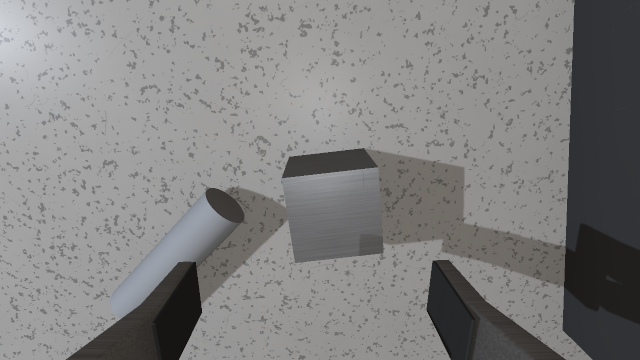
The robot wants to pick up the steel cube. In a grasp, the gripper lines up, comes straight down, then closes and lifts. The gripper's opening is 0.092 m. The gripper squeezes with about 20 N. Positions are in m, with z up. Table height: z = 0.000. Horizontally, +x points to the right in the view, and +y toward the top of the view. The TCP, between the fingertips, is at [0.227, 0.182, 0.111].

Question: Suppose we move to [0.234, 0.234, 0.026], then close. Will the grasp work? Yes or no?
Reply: No

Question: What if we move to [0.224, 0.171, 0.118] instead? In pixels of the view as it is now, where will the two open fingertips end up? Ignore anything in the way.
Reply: [187, 323] and [425, 321]

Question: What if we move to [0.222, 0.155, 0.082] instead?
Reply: [214, 298] and [392, 296]

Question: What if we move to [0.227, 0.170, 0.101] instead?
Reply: [210, 297] and [418, 295]

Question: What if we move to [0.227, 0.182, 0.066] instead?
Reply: [228, 235] and [400, 234]

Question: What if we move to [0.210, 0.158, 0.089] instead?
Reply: [185, 303] and [374, 301]

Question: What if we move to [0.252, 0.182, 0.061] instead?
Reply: [275, 231] and [441, 230]

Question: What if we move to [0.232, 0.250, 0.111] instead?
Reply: [188, 113] and [461, 114]
